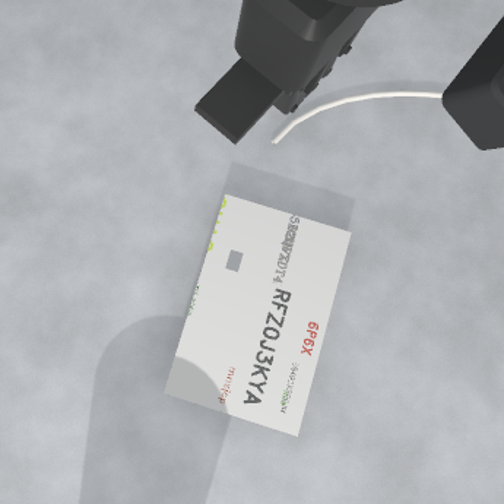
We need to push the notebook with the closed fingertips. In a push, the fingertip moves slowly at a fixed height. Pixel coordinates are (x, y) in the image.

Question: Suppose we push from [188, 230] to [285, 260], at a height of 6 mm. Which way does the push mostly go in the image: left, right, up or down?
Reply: right

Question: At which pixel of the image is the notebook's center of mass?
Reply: [258, 311]

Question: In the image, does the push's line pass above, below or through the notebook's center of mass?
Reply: Above it

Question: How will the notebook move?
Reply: It slides, and turns clockwise by about 35° (seen from above).
